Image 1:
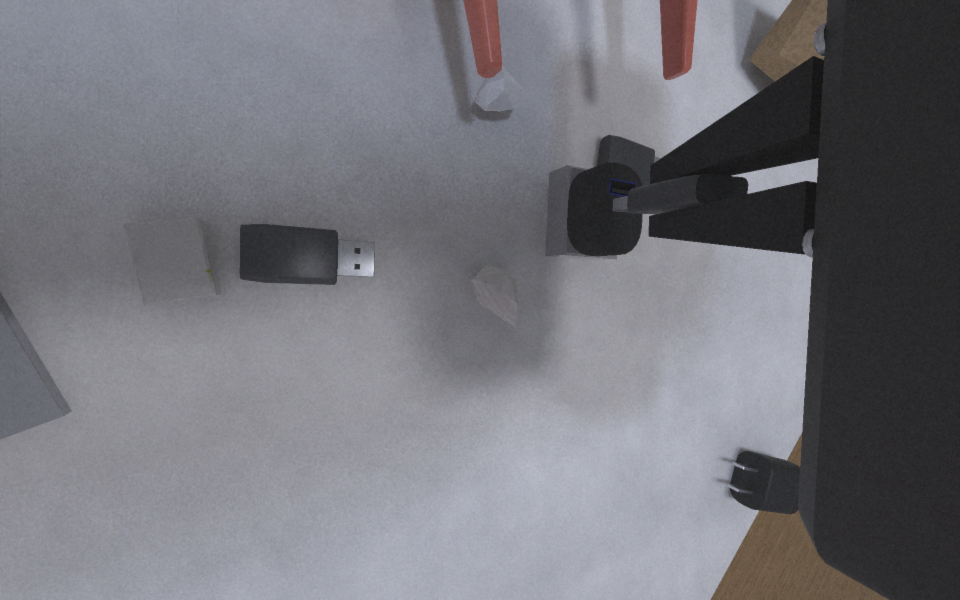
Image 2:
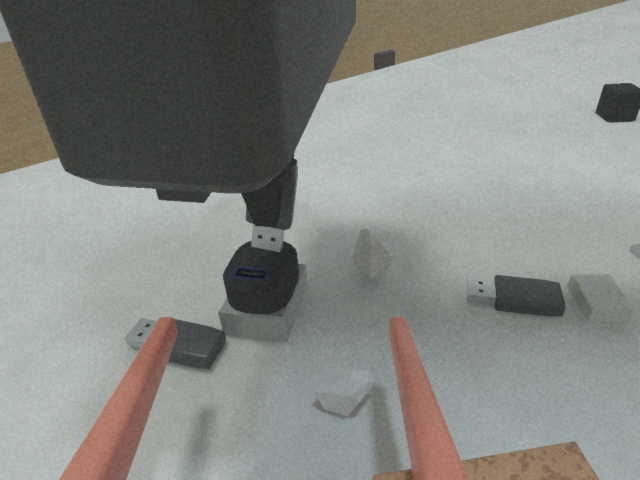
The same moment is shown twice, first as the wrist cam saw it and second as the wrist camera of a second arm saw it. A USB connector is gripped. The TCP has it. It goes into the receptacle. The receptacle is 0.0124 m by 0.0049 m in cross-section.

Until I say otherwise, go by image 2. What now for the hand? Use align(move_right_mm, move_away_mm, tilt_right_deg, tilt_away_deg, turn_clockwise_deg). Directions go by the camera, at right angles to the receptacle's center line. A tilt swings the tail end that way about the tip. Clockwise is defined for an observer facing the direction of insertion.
align(-8.0, -5.7, -10, 0, 3)
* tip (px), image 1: [627, 205]
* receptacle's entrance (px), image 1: [622, 188]
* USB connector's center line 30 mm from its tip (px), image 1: [694, 194]
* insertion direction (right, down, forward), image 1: [-0.41, -0.06, 0.91]
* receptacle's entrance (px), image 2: [250, 273]
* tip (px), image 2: [267, 246]
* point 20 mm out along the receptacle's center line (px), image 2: [243, 233]
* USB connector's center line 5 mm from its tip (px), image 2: [267, 236]
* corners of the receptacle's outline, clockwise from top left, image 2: [238, 267], [267, 271], [263, 279], [234, 275]
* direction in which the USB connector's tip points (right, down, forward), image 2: [-0.13, 0.82, 0.56]
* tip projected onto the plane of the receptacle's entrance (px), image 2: [269, 261]
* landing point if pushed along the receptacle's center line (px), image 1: [611, 209]

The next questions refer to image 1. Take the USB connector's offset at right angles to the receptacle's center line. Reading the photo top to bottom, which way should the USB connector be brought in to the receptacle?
Toward the top
